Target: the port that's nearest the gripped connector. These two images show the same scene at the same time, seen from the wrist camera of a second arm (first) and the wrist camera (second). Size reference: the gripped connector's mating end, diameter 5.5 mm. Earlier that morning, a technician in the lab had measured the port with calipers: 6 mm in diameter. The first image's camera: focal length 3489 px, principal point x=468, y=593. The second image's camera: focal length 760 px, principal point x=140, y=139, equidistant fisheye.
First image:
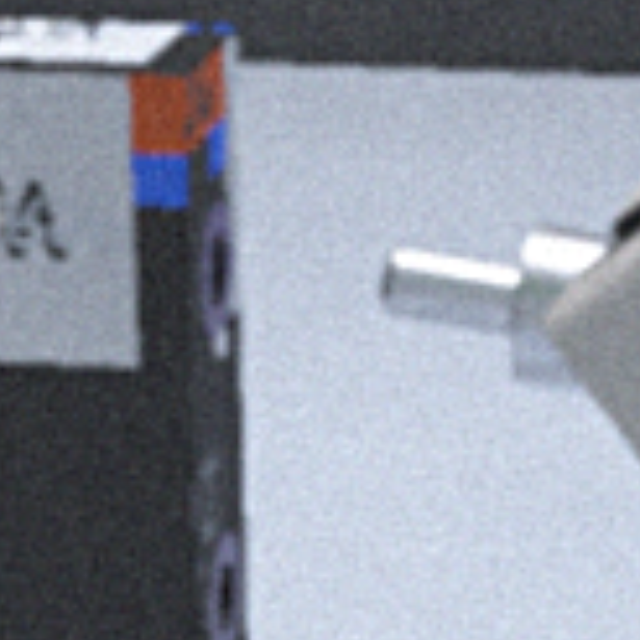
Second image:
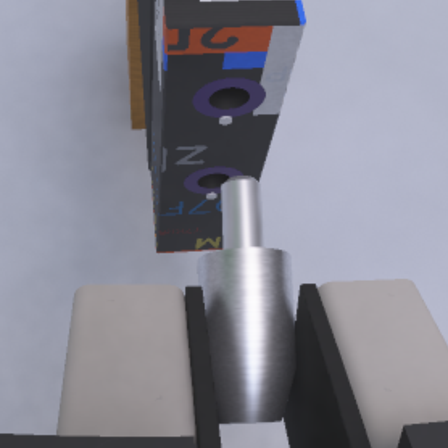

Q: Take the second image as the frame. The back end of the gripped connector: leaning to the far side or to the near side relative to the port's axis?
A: far side
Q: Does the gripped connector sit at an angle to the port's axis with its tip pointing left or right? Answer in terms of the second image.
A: right
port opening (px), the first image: x=217, y=271
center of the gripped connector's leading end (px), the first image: x=386, y=279
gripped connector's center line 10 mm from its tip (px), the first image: x=514, y=302
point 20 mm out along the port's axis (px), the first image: x=476, y=282
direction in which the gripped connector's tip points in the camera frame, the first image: [-0.97, -0.18, 0.15]
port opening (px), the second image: x=229, y=98
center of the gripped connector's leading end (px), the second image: x=240, y=180
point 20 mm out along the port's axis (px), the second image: x=245, y=226
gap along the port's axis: 13.1 mm
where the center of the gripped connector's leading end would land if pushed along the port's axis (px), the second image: x=230, y=98
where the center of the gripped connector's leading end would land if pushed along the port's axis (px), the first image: x=218, y=272
